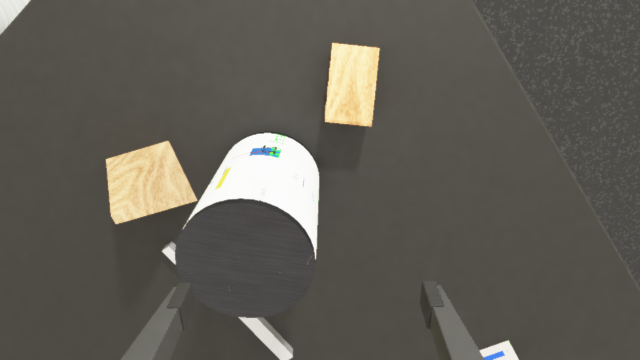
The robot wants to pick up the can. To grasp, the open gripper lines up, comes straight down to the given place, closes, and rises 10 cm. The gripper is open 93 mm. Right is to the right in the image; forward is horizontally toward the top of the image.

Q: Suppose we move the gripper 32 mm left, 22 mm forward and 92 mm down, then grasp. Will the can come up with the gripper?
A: No.
